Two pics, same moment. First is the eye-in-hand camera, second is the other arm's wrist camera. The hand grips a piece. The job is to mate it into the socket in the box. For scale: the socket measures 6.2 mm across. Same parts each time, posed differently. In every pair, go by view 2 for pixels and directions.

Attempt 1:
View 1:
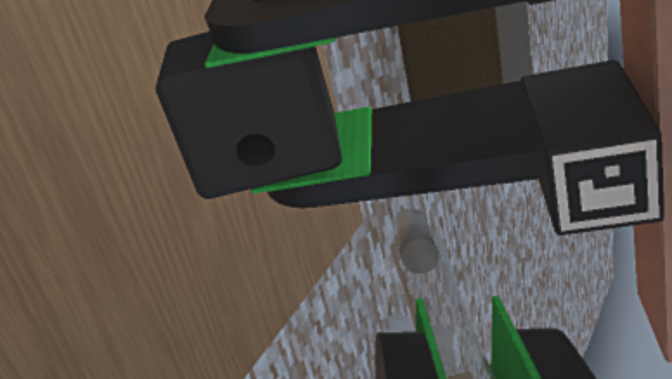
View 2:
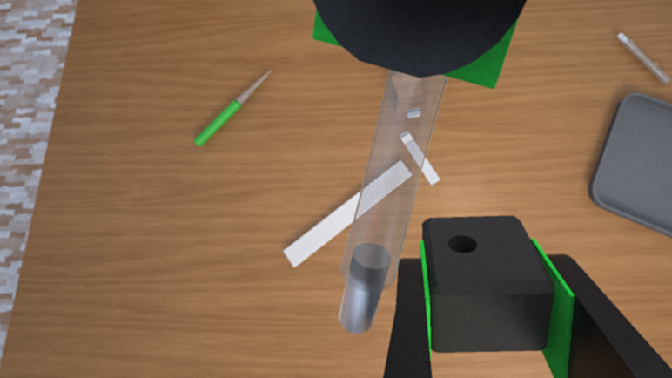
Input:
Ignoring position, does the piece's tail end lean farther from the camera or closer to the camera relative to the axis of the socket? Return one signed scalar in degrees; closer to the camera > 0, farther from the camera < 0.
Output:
1

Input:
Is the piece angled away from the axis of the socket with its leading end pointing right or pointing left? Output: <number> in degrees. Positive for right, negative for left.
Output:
-15

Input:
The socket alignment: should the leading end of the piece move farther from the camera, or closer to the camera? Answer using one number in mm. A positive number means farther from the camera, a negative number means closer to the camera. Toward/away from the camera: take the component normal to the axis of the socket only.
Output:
21
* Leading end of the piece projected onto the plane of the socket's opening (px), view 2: (356, 326)
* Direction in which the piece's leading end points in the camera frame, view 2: [-0.22, 0.90, 0.38]

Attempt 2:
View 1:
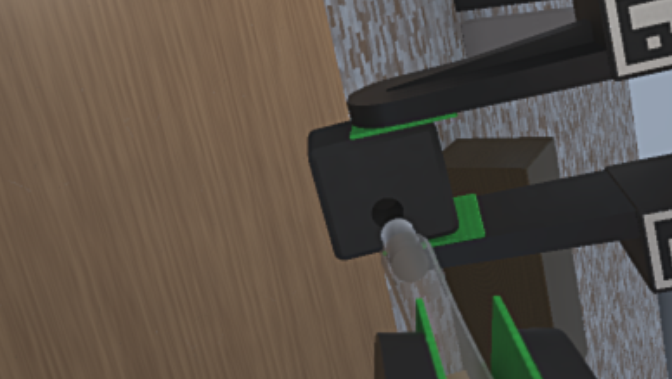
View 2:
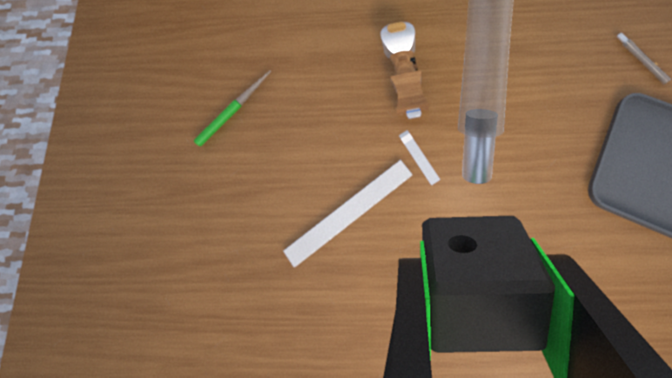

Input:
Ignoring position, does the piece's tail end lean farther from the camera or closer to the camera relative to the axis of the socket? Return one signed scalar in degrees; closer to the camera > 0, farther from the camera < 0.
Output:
1

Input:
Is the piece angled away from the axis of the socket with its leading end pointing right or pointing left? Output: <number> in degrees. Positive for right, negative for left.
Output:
-2

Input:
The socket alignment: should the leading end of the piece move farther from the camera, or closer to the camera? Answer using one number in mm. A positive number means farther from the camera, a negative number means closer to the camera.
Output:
0
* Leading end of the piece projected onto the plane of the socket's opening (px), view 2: (473, 245)
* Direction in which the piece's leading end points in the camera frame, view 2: [0.01, 0.92, 0.40]

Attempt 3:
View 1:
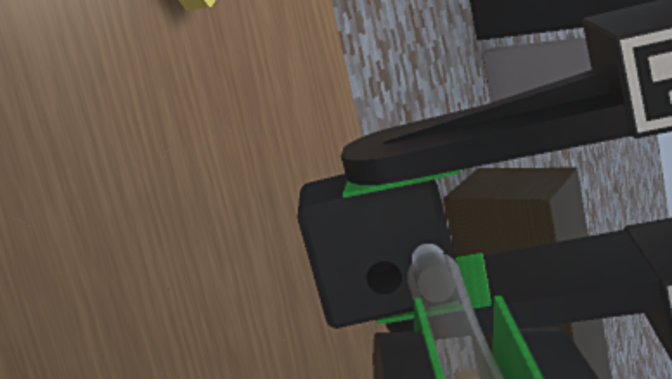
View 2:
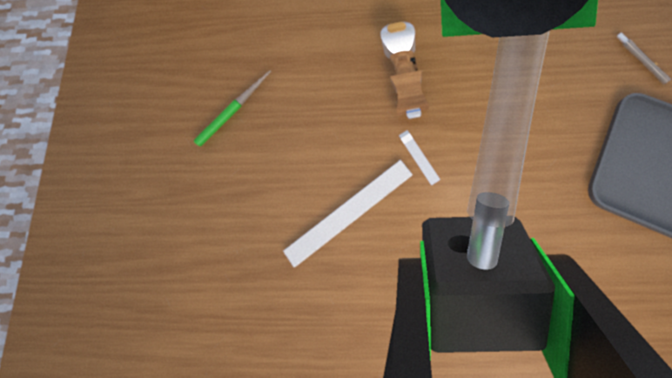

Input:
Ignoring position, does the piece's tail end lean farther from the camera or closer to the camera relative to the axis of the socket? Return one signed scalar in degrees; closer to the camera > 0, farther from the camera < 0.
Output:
-2

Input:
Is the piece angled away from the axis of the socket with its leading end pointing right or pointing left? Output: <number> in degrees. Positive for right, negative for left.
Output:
-6

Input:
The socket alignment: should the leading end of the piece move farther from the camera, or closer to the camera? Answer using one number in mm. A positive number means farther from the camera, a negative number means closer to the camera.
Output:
8
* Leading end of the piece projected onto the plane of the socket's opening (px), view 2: (481, 269)
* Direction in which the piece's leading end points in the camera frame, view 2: [-0.07, 0.93, 0.36]

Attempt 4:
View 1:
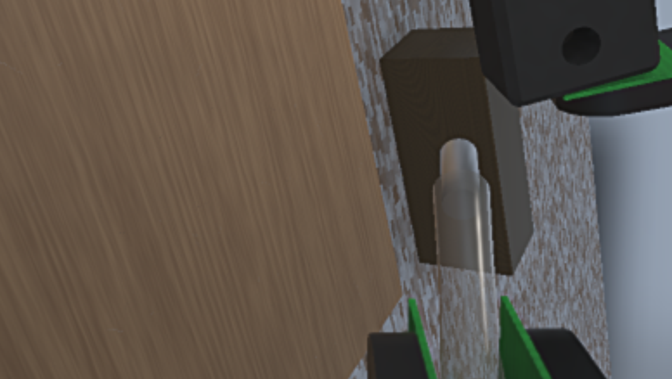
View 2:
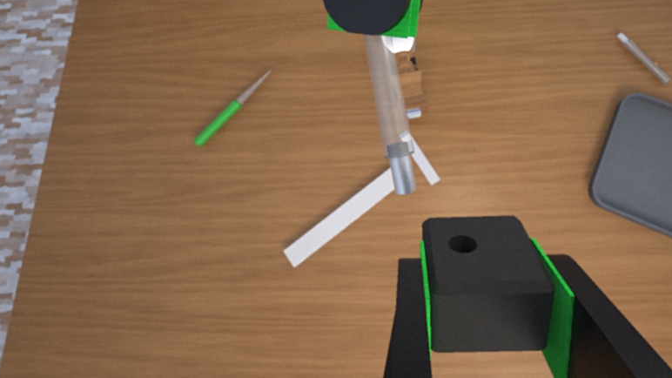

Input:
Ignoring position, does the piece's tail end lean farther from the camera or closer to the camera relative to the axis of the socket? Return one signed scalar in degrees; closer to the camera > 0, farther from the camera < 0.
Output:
-14

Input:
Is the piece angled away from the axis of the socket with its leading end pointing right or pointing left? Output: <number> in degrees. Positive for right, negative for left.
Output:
9

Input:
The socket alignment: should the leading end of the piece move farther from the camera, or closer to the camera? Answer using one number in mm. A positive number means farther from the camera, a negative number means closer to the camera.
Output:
-21
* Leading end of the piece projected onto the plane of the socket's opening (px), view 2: (405, 194)
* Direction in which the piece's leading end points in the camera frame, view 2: [0.18, 0.98, 0.11]

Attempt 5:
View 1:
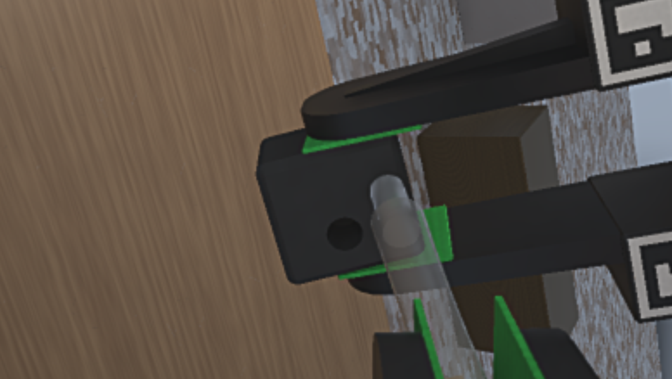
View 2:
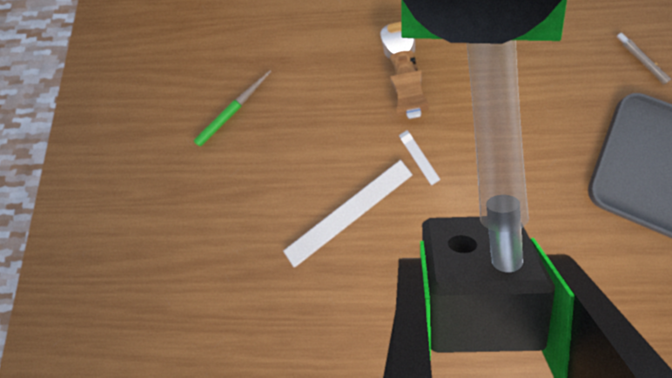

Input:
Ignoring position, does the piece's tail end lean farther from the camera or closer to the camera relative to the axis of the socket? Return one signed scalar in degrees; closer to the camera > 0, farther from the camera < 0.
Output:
3

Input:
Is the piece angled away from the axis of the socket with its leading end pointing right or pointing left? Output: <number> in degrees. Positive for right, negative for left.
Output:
7

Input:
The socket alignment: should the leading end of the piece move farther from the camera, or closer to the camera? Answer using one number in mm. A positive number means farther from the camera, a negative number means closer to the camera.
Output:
7
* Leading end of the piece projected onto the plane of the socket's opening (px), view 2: (506, 271)
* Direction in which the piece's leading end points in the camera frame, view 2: [0.17, 0.91, 0.38]

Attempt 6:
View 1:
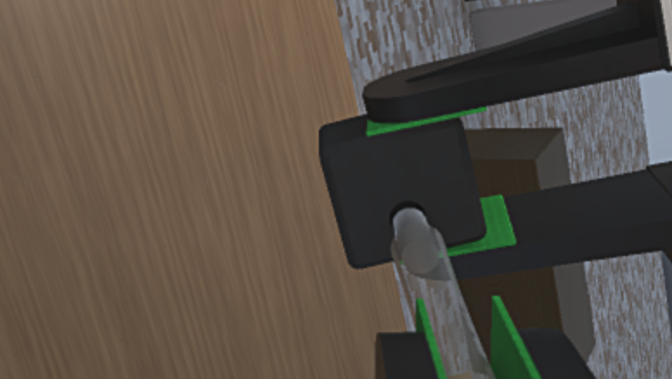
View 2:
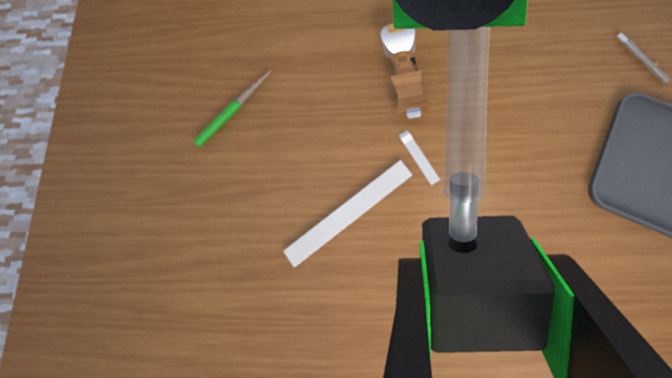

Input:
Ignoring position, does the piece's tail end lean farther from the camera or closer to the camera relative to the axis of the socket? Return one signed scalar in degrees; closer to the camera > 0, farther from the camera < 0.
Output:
0

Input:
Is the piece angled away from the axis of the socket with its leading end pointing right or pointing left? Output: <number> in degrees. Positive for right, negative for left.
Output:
0

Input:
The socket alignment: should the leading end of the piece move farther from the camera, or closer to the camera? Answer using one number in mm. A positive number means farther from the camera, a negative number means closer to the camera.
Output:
0
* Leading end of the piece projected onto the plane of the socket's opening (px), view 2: (462, 243)
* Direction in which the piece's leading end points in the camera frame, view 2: [0.04, 0.93, 0.37]
